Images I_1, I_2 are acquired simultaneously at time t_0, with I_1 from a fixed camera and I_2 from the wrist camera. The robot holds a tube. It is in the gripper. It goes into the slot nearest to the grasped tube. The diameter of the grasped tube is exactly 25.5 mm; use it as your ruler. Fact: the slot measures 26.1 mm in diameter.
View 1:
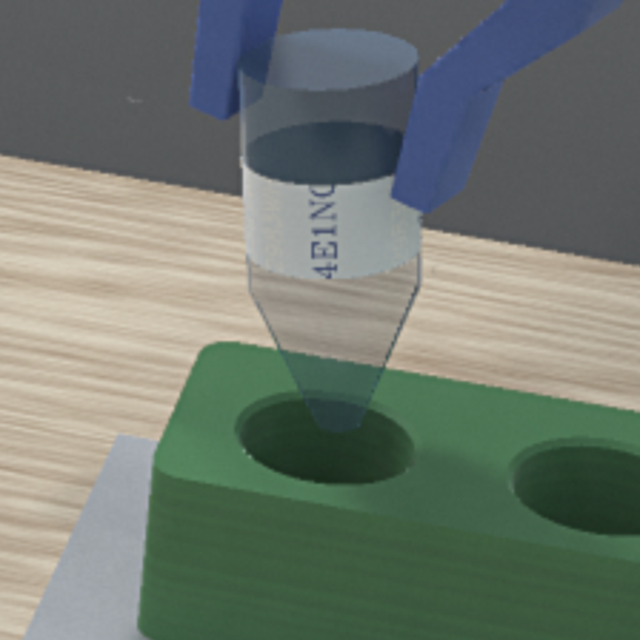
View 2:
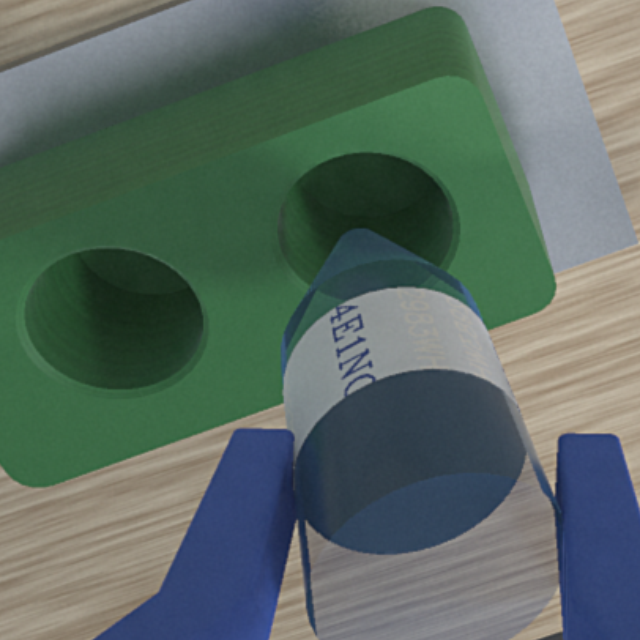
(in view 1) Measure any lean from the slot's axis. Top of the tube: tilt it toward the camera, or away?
Toward

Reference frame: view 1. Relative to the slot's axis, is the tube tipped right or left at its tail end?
left

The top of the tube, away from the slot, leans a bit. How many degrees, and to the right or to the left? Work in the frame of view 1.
8° to the left

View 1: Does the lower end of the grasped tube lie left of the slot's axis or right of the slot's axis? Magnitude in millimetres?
right, 1.3 mm

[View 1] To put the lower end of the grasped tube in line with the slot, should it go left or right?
left
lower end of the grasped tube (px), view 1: (338, 422)
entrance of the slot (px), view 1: (328, 436)
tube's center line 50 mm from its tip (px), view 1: (329, 111)
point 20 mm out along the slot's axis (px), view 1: (342, 320)
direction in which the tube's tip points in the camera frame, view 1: [0.09, 0.91, 0.42]
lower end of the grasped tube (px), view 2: (358, 247)
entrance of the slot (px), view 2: (366, 233)
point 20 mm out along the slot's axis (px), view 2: (364, 315)
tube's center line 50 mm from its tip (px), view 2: (425, 512)
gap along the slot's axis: 2.6 mm
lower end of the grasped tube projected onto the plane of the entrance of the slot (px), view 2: (358, 237)
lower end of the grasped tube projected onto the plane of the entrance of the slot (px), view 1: (336, 437)
